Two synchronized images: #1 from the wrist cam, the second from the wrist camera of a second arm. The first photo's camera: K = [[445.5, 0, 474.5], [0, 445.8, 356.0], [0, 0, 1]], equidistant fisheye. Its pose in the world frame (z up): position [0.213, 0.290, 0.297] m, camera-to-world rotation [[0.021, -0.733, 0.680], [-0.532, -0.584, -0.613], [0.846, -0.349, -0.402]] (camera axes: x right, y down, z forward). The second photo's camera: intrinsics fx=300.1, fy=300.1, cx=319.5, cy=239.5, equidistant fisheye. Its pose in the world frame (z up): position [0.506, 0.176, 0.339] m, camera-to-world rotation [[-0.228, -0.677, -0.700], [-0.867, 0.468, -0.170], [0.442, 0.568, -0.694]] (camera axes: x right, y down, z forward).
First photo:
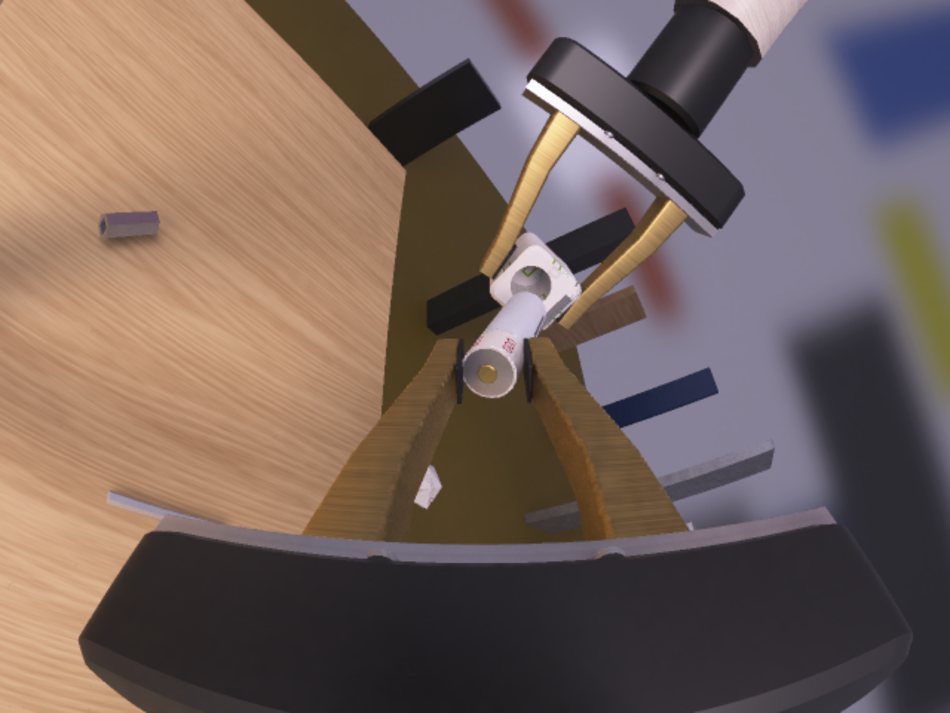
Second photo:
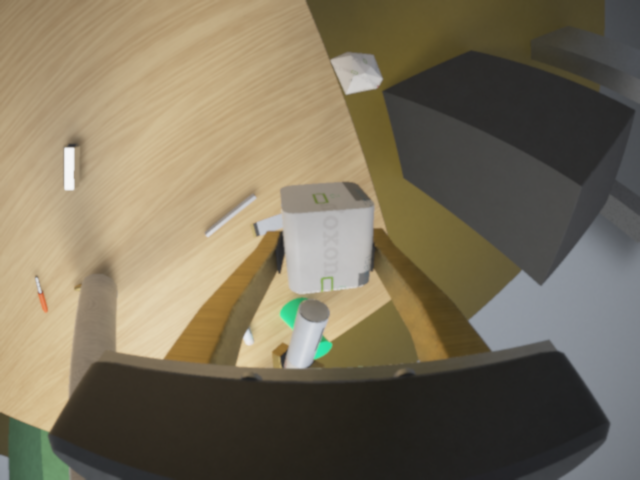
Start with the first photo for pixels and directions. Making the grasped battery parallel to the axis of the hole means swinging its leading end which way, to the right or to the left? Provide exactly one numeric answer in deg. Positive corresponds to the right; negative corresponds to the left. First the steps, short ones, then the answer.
Leading end at [525, 311]
50 mm back along its center line: [499, 354]
If it were straight, that would be at [536, 361]
The difference has a component of 34.4 px to the left
At about 2.89 px/mm, that's 34.4 / 2.89 = 11.9 mm
Its tail end leans asin(11.9 / 50) = 14° that way, so its leading end points to the right
Answer: -14
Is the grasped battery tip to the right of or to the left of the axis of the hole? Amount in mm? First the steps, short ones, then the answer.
Leading end at [525, 311], hole at [531, 285]
Gap along the axis ≈ 29.8 mm
Pushed straight in, it lands at [521, 291]
Its miss has a component of 10.7 px to the left
Scale that way ≈ 1.96 px/mm
Offset = 10.7 / 1.96 = 5.5 mm
Answer: 5.5 mm left
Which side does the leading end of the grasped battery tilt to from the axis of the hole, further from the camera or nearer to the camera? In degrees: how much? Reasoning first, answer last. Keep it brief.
Leading end at [525, 311]
50 mm back along its center line: [499, 354]
If it were straight, that would be at [536, 361]
The difference has a component of 13.2 px nearer to the camera
At about 2.61 px/mm, that's 13.2 / 2.61 = 5.1 mm
Its tail end leans asin(5.1 / 50) = 6° that way, so its leading end points further from the camera
Answer: 6° further
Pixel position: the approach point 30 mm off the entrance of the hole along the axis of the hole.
[536, 305]
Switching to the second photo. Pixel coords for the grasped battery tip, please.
[314, 310]
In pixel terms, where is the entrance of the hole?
[316, 272]
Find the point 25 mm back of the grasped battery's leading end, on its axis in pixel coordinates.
[306, 335]
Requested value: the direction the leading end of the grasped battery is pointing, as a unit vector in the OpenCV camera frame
[0.21, -0.80, -0.56]
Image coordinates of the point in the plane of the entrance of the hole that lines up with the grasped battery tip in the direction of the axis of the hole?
[312, 266]
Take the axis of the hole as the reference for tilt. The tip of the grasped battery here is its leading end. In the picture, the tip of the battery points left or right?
right
